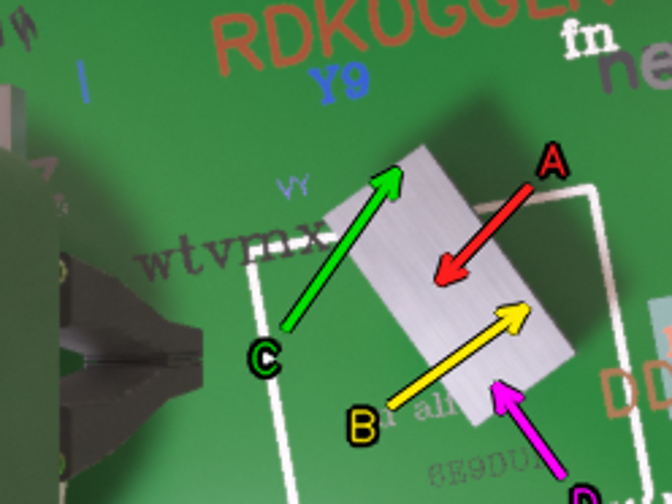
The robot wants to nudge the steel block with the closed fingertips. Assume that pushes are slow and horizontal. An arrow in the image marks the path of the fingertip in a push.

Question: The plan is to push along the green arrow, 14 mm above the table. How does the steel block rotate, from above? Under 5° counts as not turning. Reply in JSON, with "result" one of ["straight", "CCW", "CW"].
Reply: {"result": "CW"}
